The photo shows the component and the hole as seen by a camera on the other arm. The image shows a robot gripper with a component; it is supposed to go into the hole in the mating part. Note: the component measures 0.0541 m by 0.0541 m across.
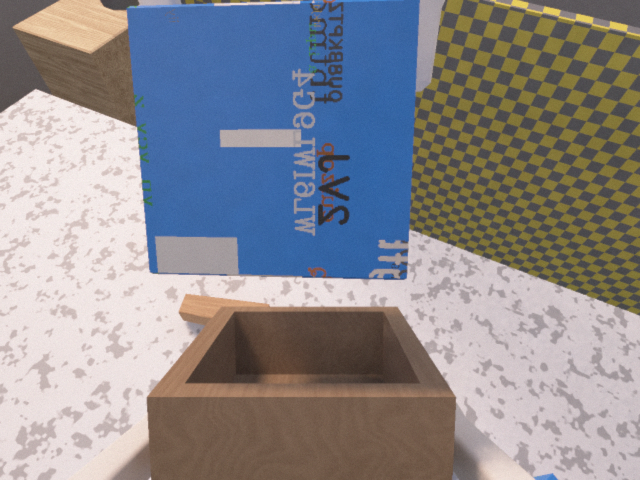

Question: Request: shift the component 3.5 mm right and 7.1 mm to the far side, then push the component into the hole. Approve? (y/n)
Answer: No. Tilt the component's rear end 4.2° to the far side, pivoting on its leading end. Twist it 4.6° counterclockwise, as seen from its rear end. Then make that move, and guide it straight in.

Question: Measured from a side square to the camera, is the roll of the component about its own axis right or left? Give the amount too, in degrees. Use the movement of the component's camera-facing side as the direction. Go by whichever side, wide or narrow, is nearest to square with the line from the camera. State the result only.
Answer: 8.4° left

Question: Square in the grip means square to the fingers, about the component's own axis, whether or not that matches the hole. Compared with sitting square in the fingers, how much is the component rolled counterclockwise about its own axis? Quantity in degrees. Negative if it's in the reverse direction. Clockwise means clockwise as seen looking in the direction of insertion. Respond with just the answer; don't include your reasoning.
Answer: -5.4
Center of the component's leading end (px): [293, 248]
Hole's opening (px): [306, 339]
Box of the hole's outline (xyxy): [184, 311, 420, 383]
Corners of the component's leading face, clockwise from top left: [153, 274], [228, 230], [384, 232], [403, 280]
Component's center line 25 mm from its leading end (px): [292, 155]
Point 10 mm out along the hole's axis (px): [306, 307]
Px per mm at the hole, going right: 3.3
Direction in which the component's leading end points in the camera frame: [0.00, 0.98, 0.20]

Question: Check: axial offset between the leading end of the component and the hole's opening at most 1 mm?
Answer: No
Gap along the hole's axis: 28.6 mm
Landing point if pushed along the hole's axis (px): [294, 349]
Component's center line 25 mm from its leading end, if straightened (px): [292, 155]
